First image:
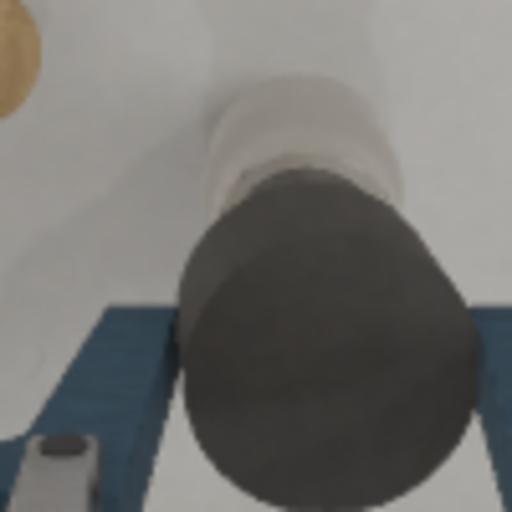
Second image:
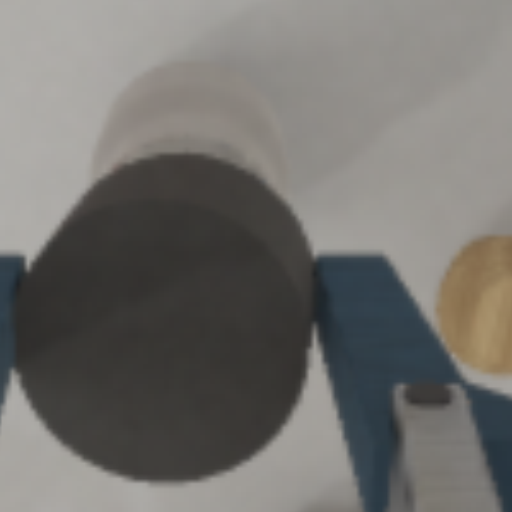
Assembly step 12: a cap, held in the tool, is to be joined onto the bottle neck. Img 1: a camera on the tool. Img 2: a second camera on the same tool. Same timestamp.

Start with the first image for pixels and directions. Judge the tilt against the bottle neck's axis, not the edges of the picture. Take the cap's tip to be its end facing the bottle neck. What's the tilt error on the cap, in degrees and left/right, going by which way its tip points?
6° left

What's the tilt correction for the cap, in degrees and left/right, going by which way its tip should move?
6° right

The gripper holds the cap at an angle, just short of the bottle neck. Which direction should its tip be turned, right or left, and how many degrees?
Right, 6 degrees
